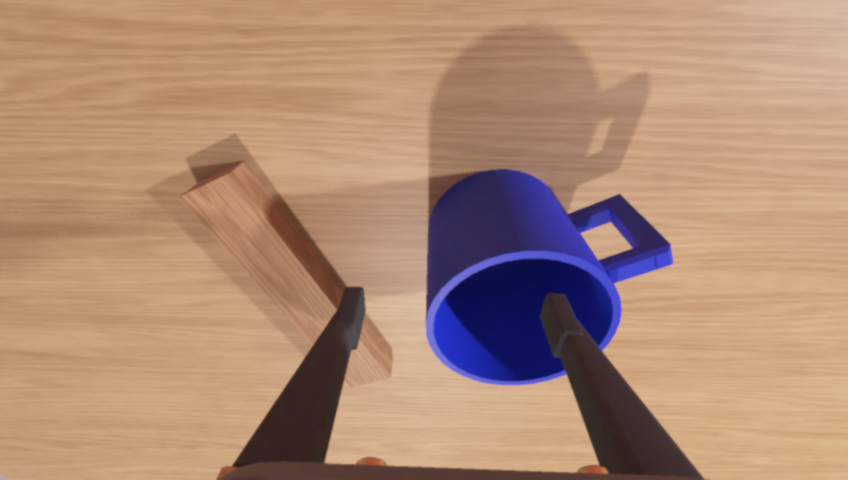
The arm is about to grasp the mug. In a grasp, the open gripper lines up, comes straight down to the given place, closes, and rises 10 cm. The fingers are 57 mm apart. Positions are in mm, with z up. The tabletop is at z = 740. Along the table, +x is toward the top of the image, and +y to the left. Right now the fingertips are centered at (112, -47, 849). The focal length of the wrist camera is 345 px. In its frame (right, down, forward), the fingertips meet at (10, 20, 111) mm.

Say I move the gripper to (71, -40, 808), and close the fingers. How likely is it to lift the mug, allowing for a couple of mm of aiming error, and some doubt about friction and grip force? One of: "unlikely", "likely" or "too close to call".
likely

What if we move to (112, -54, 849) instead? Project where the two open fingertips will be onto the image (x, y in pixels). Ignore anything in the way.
(387, 299) and (564, 305)

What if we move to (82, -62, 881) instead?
(408, 453) and (604, 461)

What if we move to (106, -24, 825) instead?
(317, 266) and (464, 271)

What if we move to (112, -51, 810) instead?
(389, 233) and (527, 238)
